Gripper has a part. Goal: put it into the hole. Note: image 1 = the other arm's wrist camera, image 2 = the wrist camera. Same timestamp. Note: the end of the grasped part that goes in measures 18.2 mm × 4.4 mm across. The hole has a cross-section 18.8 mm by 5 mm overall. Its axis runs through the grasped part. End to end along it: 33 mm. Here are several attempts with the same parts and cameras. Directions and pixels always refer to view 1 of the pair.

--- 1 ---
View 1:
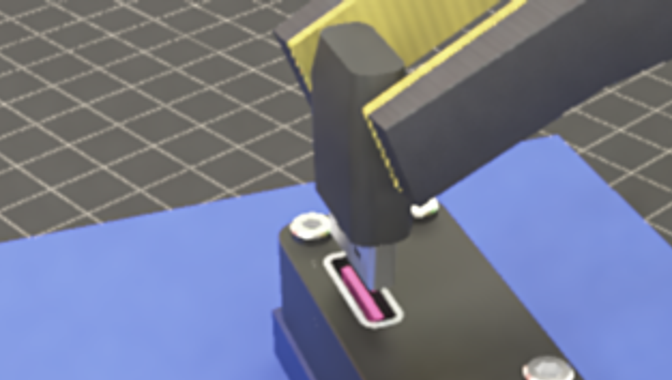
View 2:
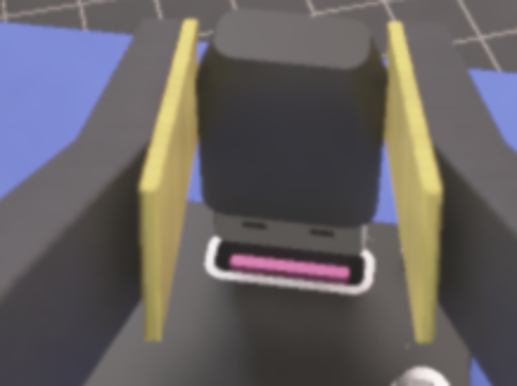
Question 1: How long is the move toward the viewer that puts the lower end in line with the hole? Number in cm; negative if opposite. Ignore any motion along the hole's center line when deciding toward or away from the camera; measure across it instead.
0.00
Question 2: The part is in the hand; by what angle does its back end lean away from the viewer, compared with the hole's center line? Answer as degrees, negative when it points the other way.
0
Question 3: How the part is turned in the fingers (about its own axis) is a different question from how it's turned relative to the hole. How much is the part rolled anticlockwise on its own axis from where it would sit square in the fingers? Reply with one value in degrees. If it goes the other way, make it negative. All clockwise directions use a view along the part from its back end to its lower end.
-7
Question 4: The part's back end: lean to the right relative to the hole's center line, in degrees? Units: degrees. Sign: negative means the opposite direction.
0
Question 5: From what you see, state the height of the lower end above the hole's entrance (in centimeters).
0.55 cm

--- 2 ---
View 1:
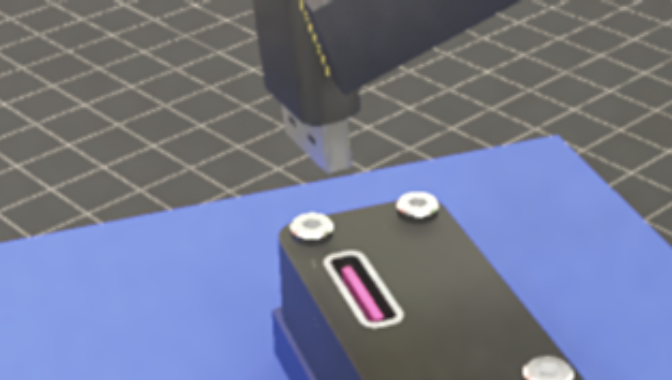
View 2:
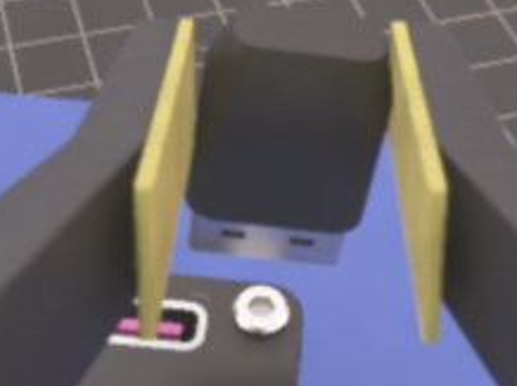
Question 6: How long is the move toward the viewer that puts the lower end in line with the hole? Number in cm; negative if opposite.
1.52
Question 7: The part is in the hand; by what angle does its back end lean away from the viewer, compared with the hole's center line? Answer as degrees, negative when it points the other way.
3
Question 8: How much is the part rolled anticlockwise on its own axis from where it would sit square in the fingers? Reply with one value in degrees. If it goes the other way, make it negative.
0
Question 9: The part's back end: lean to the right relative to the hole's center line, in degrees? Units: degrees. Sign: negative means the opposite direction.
-5
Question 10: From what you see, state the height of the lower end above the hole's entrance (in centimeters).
1.53 cm

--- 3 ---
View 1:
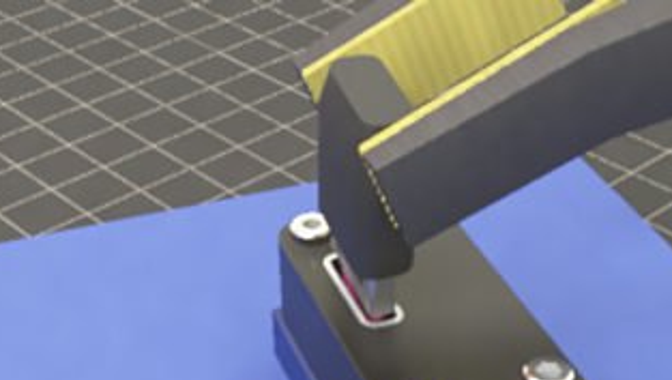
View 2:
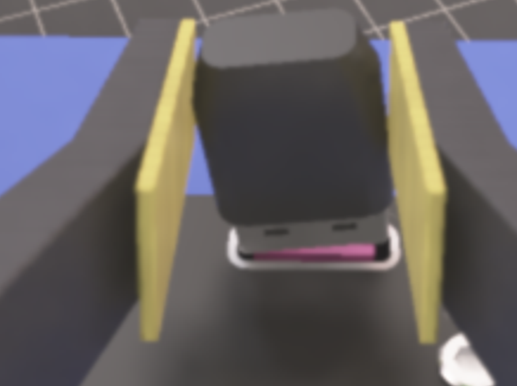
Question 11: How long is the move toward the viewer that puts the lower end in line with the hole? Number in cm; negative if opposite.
0.00
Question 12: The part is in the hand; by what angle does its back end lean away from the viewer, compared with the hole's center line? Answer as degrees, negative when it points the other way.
-7
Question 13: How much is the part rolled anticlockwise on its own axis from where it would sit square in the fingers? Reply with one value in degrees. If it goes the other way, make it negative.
0
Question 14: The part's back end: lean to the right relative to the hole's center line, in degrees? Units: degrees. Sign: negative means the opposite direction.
2
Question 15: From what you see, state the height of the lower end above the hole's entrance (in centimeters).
0.21 cm
